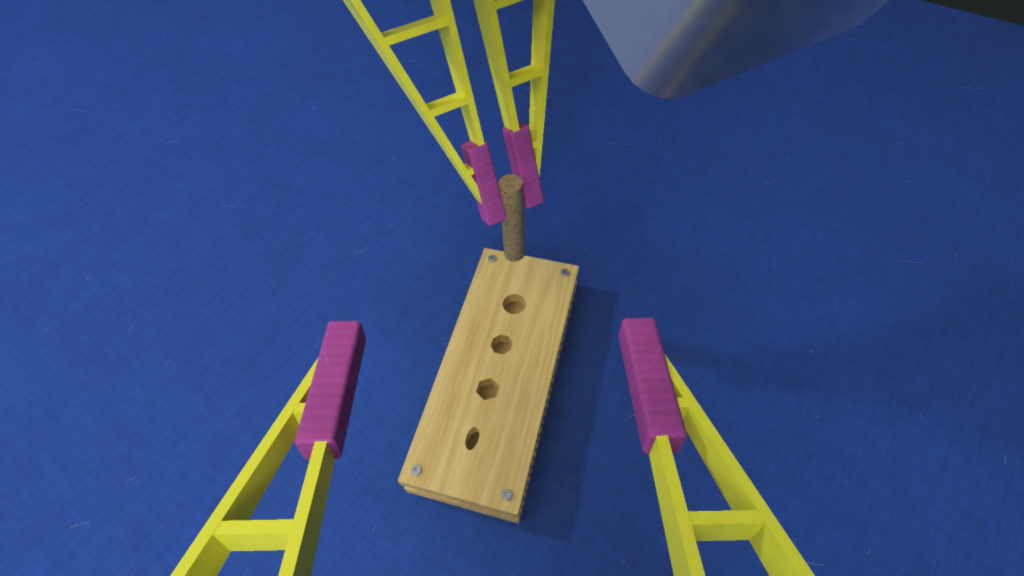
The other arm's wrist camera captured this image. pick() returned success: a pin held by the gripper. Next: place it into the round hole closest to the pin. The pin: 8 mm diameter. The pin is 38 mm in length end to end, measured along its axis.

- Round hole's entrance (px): (514, 303)
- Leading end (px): (514, 253)
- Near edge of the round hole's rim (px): (514, 314)
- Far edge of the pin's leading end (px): (514, 245)
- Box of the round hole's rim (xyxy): [502, 294, 525, 313]
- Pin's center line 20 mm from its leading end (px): (512, 219)
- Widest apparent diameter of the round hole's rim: 23 px
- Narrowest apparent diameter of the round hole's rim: 20 px
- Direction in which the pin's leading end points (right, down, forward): [0.04, 0.55, 0.83]
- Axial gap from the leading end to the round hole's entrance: 37.2 mm
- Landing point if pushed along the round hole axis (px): (517, 303)
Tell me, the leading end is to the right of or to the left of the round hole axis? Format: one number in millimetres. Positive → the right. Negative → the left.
1.4
